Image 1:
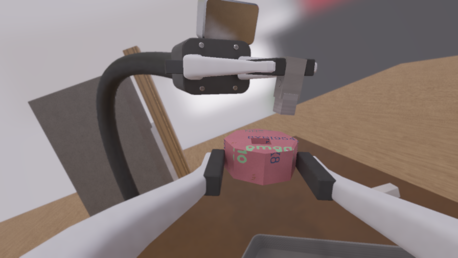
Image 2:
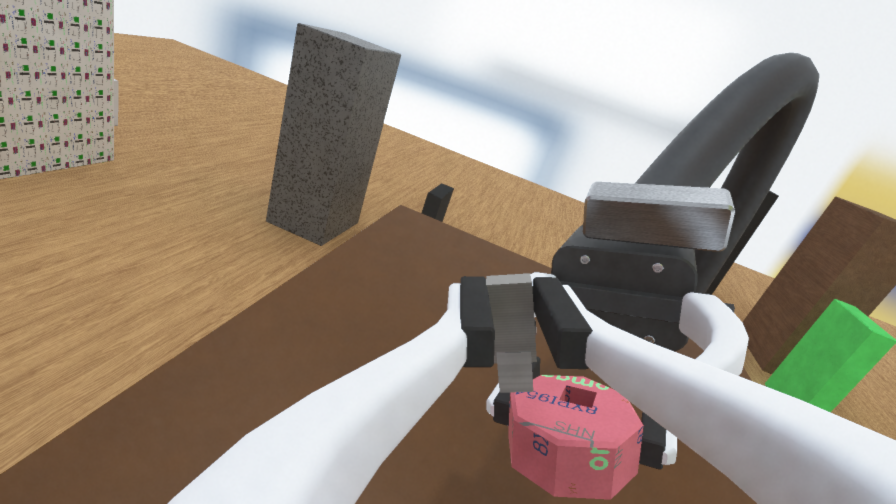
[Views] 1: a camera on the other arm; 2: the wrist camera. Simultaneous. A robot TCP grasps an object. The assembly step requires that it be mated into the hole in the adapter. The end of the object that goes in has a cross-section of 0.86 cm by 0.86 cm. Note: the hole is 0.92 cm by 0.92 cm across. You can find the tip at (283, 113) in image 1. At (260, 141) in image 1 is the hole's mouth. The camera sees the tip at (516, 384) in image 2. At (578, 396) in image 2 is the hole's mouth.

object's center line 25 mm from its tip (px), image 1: (291, 66)
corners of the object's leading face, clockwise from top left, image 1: (273, 111), (285, 112), (293, 115), (280, 114)
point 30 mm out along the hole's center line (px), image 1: (264, 77)
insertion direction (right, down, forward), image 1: [-0.02, 0.96, 0.27]
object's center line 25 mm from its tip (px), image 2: (509, 294)
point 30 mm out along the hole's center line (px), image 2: (586, 299)
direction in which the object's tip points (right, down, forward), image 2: [0.10, 0.97, 0.22]
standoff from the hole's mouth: 0.0101 m
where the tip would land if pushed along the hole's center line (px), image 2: (514, 417)
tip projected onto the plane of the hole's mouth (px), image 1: (281, 131)
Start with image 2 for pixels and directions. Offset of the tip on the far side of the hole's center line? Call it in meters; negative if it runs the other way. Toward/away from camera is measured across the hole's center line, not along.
-0.0154
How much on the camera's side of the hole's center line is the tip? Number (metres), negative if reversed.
0.0154
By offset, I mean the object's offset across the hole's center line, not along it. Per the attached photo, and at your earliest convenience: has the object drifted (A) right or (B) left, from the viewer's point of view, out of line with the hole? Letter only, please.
B
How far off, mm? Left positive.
17.1 mm
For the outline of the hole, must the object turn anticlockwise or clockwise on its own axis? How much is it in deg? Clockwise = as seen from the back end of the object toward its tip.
clockwise, 19°
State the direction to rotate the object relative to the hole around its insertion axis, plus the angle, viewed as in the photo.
clockwise, 19°
